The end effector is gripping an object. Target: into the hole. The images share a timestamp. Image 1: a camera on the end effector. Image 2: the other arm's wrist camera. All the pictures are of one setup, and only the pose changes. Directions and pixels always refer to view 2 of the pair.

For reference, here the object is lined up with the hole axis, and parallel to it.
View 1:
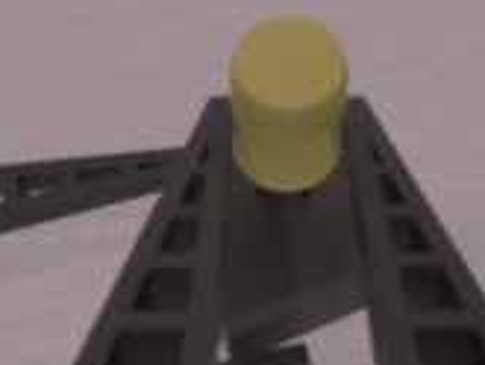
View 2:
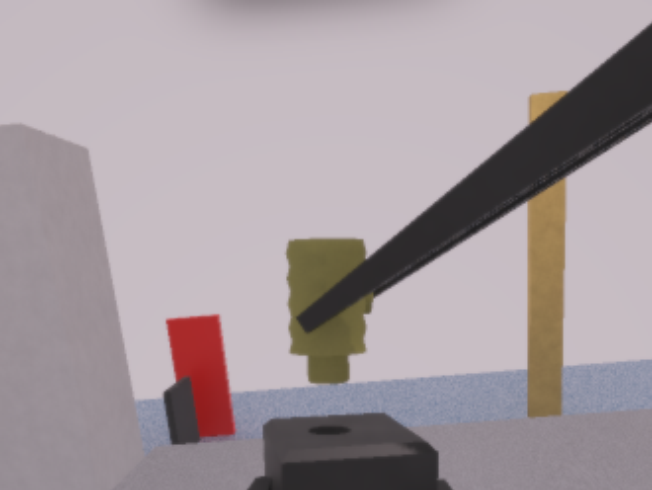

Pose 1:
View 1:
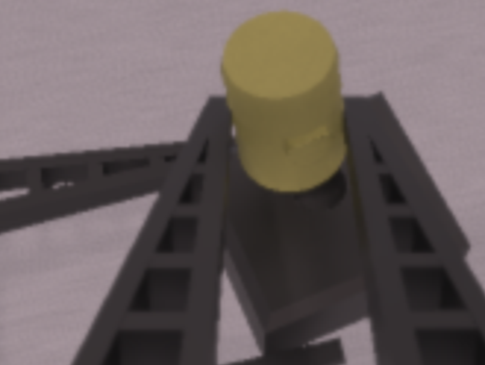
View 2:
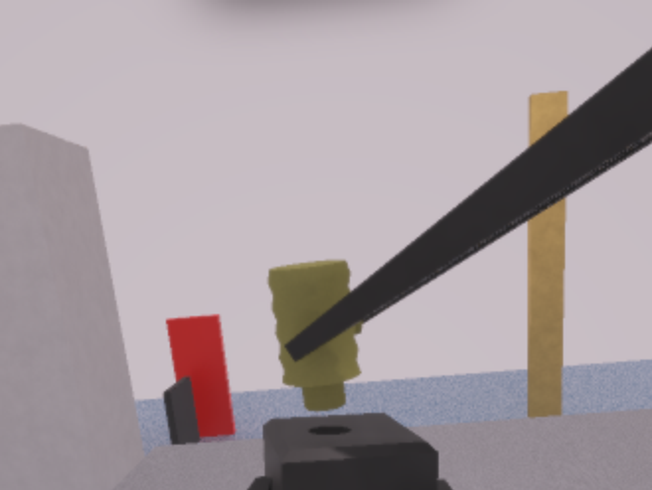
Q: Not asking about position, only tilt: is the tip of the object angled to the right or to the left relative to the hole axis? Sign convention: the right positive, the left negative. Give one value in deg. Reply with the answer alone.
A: 6
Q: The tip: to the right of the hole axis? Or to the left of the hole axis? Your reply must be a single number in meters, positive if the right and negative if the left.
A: -0.0009
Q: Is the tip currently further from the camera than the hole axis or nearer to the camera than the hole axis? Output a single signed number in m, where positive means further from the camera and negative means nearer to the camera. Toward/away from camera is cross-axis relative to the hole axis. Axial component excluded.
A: -0.0046
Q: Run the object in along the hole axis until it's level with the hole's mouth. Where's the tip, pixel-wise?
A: (326, 433)

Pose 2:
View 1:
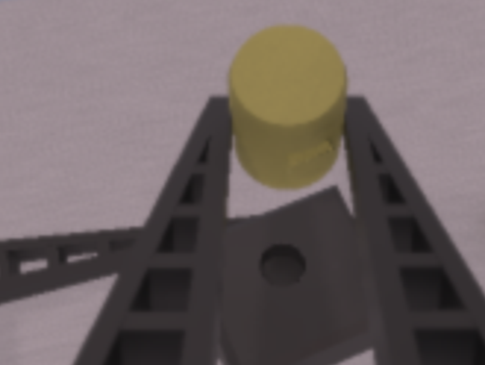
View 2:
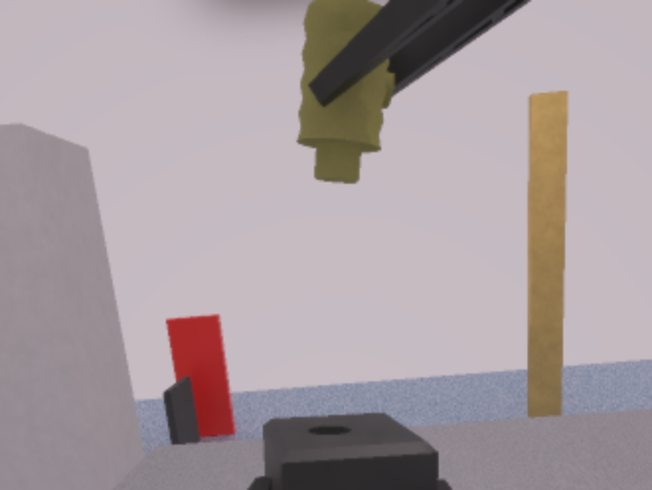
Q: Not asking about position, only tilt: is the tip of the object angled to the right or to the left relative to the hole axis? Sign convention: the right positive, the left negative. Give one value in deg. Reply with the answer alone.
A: -6
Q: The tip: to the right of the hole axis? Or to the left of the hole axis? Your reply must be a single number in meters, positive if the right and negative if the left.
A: 0.0028
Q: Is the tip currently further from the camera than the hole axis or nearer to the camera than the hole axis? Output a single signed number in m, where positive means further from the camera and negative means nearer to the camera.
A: -0.0007
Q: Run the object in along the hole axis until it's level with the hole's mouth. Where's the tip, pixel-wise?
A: (340, 430)

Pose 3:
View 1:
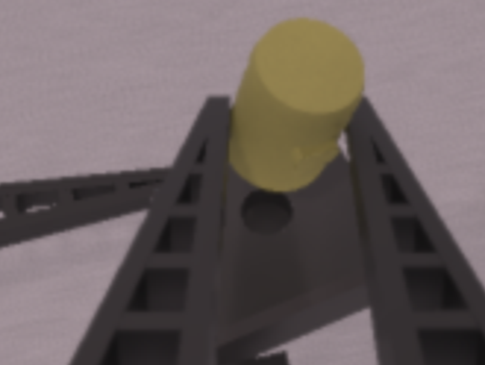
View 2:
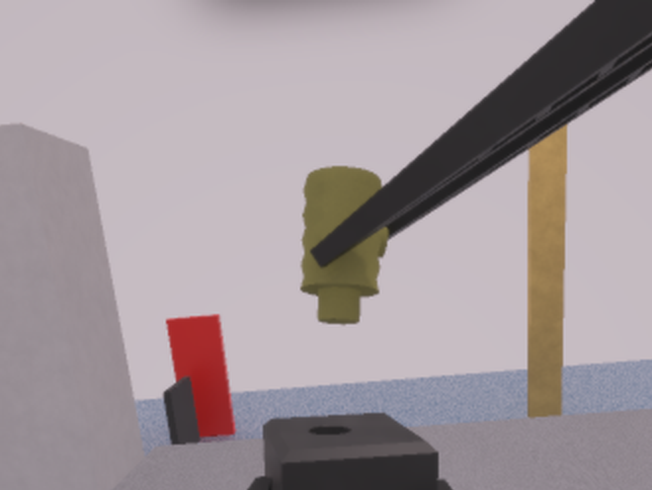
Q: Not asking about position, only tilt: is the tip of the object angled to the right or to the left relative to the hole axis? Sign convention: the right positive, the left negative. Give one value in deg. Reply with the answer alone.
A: -3
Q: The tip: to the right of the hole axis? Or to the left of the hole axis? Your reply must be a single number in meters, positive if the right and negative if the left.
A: 0.0028
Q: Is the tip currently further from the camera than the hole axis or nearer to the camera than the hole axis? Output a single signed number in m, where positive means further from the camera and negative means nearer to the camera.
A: -0.0005
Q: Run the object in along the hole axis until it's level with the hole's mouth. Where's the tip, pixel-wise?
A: (340, 430)
